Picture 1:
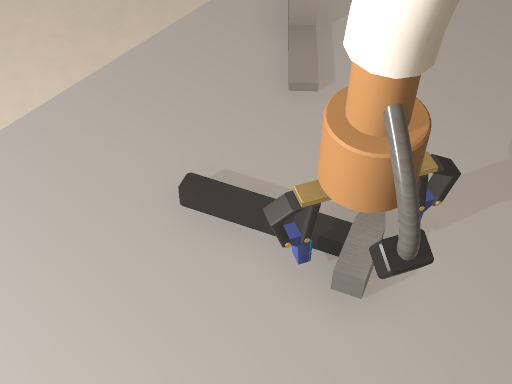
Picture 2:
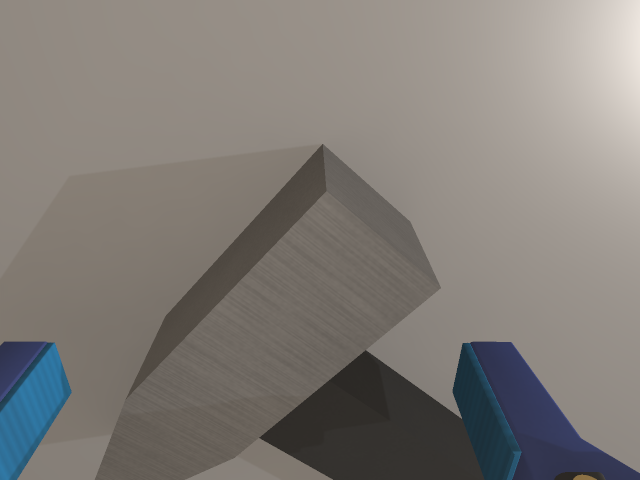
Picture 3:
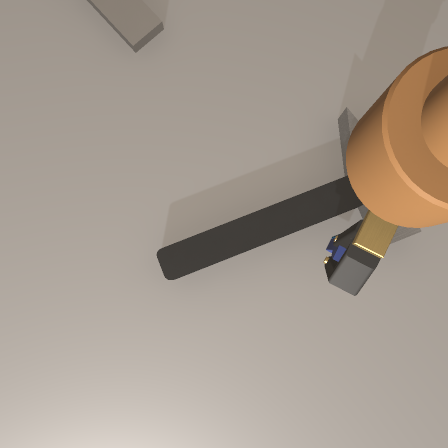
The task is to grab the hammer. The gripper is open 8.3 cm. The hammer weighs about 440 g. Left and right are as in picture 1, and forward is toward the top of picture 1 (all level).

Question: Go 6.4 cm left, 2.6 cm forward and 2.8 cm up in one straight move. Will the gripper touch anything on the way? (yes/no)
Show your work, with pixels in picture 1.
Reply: Path of the gripper's tip: (355, 240) to (276, 192)
Height above the table: 1.5 cm to 4.4 cm
After 1.3 cm, a finger hits the hammer at (385, 209).
Answer: yes
